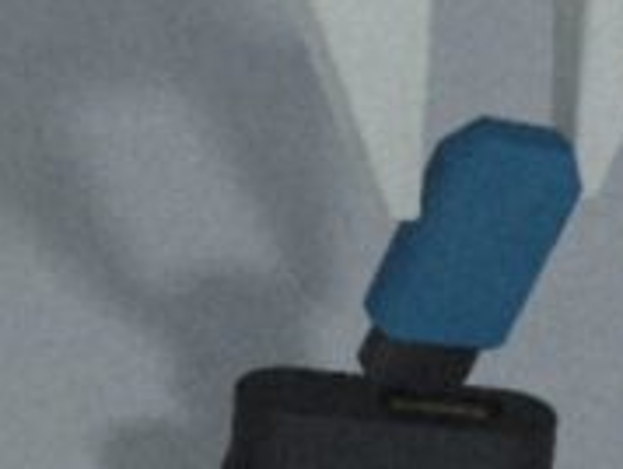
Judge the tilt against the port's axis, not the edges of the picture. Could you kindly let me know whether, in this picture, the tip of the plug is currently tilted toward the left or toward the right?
The tip is tilted toward the left.

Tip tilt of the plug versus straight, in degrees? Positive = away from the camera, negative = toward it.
+12.3°

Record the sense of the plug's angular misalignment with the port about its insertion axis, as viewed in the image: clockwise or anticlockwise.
anticlockwise

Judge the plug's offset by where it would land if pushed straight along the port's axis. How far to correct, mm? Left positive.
-5.3 mm

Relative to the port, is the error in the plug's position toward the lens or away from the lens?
Away from the lens

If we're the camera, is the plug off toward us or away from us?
away from us
